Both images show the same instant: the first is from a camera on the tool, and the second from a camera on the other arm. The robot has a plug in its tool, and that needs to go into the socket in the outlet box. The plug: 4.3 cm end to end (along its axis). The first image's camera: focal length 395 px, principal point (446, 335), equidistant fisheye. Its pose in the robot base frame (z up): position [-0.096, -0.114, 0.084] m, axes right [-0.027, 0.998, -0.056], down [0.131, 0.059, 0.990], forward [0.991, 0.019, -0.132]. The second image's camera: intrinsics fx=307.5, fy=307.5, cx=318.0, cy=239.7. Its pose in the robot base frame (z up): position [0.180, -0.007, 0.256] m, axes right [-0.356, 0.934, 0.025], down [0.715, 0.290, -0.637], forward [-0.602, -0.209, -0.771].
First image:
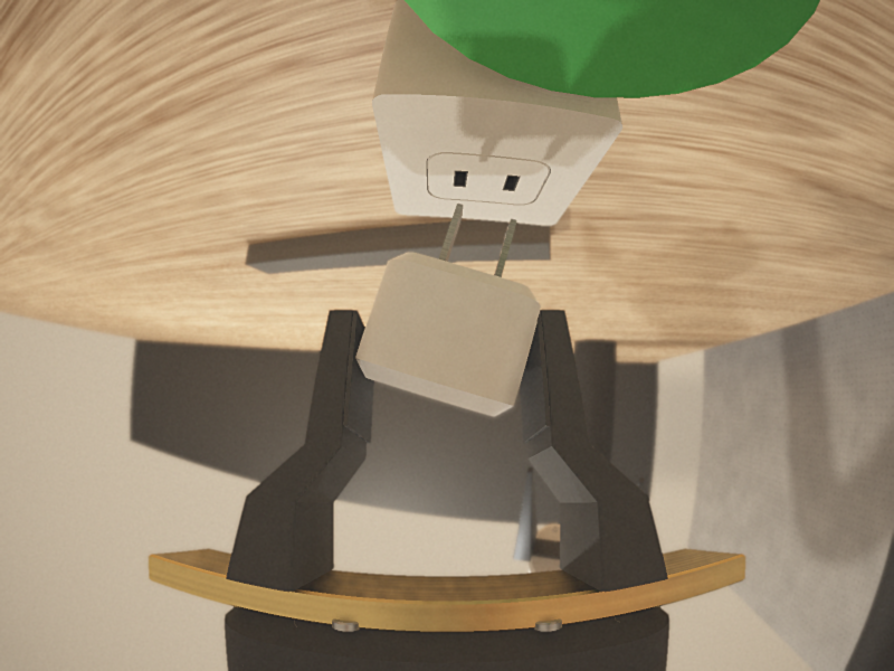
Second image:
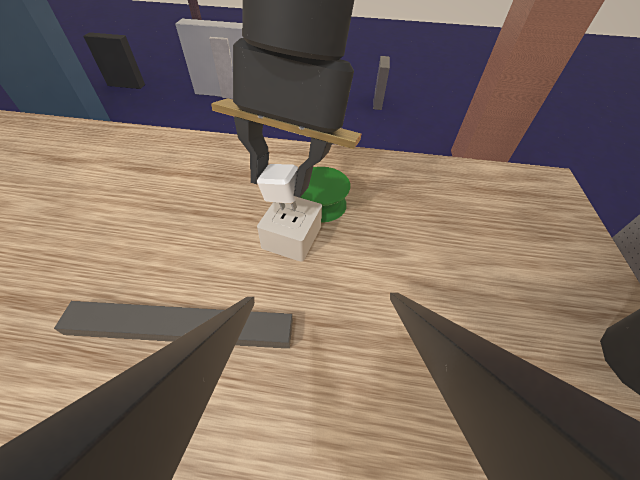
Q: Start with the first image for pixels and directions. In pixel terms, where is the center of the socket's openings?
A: (485, 181)
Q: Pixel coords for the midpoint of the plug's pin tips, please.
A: (486, 216)
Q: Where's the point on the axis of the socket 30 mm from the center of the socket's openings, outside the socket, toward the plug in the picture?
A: (482, 297)
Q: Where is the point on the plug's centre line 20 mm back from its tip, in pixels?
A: (462, 294)
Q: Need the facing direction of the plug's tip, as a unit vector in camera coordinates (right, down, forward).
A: [0.29, -0.95, 0.13]
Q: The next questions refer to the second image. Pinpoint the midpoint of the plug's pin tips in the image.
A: (289, 209)
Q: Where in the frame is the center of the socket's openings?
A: (289, 217)
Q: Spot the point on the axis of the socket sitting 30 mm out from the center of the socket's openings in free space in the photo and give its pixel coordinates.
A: (287, 195)
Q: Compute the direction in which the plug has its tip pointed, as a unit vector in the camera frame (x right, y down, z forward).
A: [0.19, 0.69, 0.70]
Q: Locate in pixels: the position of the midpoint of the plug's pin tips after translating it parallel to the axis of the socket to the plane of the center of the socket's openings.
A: (289, 216)
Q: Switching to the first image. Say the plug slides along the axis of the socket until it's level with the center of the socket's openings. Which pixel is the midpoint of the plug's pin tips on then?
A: (487, 177)
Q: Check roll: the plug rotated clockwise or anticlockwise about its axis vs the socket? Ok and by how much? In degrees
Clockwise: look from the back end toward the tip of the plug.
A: 2° anticlockwise
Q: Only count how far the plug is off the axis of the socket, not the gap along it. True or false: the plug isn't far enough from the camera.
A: True
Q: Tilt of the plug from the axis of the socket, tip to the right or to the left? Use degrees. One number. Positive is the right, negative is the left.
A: 14
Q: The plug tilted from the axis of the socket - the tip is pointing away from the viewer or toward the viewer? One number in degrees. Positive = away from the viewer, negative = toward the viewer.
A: 1
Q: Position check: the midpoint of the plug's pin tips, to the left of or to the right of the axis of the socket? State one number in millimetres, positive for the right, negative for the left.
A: 0
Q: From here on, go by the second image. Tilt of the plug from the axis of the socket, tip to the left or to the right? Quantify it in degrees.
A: 12° right
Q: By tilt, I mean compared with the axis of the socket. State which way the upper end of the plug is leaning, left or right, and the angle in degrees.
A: Left, 12 degrees
